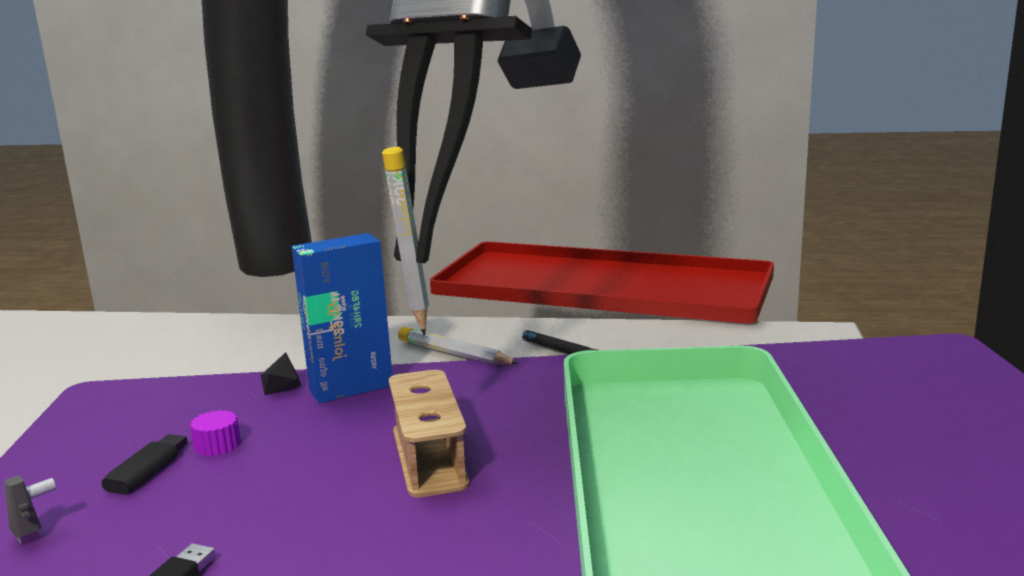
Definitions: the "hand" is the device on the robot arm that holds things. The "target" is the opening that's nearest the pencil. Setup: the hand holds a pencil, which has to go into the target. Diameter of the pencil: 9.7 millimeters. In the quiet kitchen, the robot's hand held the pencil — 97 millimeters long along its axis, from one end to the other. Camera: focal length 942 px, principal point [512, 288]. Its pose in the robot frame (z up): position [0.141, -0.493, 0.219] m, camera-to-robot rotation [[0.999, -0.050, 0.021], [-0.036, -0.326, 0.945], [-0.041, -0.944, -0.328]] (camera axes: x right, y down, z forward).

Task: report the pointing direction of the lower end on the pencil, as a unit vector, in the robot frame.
[0.08, 0.05, -1.00]

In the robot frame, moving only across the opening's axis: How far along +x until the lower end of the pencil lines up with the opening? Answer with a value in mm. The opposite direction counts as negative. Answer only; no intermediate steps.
-3.9

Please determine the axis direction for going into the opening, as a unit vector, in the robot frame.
[0.00, 0.00, -1.00]

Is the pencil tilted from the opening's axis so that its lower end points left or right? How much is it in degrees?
5 degrees right

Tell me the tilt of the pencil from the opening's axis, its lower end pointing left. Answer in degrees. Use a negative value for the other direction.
-5

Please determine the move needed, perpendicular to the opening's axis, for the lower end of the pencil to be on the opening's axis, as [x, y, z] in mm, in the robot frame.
[-3.9, -0.2, 0.0]

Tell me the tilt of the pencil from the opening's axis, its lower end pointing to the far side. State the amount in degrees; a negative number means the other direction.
3

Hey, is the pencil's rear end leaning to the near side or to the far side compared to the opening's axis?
Near side

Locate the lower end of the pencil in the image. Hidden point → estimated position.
[424, 334]

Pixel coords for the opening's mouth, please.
[420, 388]

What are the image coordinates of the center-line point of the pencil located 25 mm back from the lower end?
[416, 289]

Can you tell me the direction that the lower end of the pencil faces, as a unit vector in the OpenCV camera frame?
[0.12, 0.92, 0.38]

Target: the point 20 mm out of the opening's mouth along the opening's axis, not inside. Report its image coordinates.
[417, 352]

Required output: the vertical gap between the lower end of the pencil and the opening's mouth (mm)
29.5

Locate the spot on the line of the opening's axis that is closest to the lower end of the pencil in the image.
[416, 335]

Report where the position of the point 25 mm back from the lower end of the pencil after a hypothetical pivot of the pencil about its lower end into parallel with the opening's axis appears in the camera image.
[420, 288]

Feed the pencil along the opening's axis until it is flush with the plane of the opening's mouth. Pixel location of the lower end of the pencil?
[428, 387]
